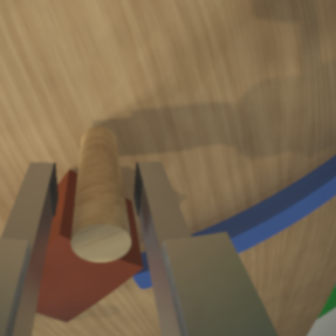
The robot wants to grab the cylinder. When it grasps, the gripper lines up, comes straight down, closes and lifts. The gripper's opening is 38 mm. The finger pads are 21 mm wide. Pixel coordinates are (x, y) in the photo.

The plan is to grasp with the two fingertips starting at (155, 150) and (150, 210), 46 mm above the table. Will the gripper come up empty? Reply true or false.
true
